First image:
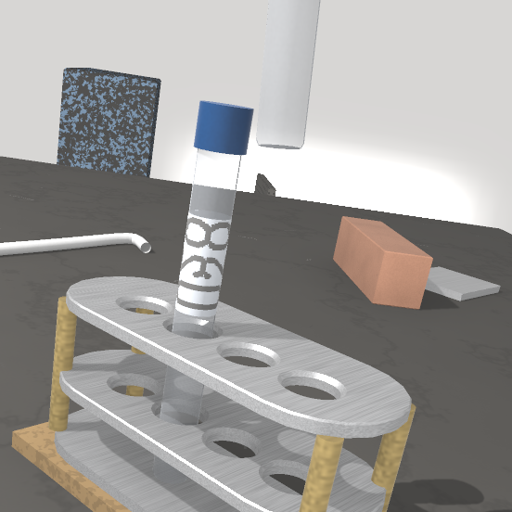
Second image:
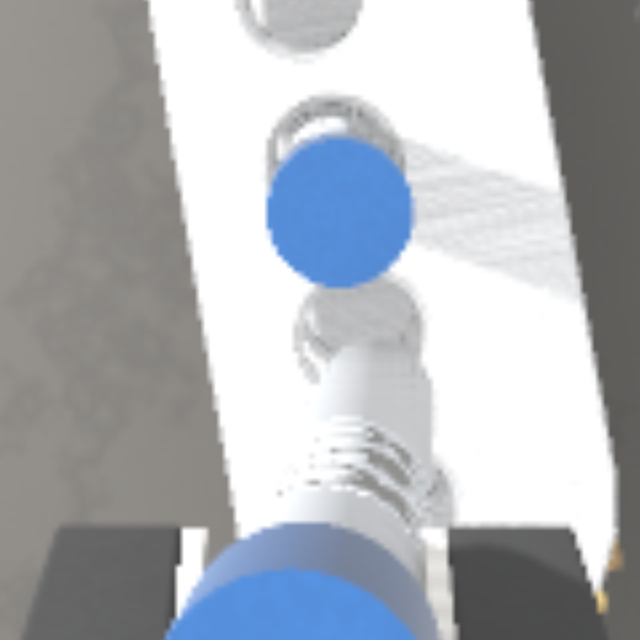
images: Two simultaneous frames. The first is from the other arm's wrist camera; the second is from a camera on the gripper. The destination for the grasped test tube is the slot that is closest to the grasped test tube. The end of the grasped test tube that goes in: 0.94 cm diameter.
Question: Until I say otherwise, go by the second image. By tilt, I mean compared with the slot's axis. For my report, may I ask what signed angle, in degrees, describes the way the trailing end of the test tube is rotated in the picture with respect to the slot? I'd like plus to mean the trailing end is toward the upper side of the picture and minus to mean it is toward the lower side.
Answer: +2.7°
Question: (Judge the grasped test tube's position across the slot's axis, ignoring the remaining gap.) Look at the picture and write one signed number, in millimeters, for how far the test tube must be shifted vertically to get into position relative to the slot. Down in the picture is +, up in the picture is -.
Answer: +1.9 mm
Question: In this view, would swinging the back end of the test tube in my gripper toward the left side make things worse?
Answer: Yes
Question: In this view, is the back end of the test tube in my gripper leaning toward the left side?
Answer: Yes
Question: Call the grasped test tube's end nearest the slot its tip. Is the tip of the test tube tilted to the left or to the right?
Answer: The tip is tilted to the right.
